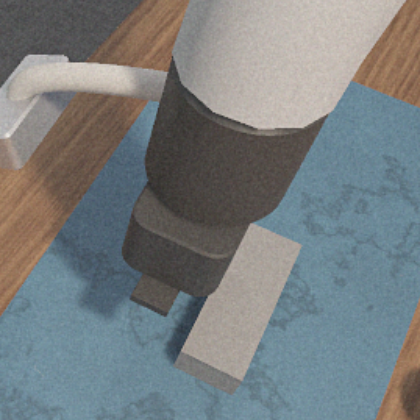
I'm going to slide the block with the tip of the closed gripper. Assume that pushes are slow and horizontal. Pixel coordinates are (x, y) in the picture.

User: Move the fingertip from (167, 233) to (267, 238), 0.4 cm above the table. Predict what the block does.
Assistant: It slides, and turns clockwise by about 20° (seen from above).
